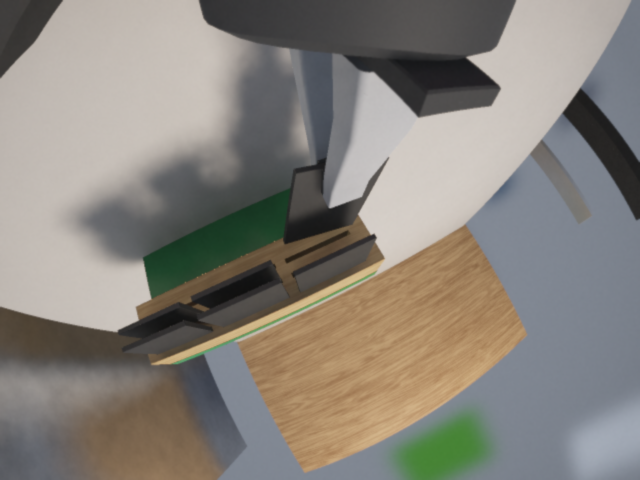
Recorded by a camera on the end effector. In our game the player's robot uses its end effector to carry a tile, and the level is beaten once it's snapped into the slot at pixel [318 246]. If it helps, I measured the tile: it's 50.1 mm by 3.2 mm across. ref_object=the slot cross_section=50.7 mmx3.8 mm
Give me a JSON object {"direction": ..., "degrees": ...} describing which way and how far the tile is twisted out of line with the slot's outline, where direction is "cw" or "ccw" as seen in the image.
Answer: {"direction": "cw", "degrees": 3}
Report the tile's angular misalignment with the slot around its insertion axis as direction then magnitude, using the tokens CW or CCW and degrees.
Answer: CW 3
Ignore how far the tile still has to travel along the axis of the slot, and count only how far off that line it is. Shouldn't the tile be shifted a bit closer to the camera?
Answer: Yes
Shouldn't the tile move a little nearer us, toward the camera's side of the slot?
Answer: Yes
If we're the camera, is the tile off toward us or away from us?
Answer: away from us
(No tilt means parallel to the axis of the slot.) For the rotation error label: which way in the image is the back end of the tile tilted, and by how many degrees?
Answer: Right, 11°
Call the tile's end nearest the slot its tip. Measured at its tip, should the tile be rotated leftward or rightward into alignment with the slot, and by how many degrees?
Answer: Rightward, 11°
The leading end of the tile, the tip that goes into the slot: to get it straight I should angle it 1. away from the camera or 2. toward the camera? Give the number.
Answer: 1
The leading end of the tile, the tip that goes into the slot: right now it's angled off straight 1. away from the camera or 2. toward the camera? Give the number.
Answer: 2
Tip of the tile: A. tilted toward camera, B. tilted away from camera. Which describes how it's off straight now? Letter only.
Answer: A
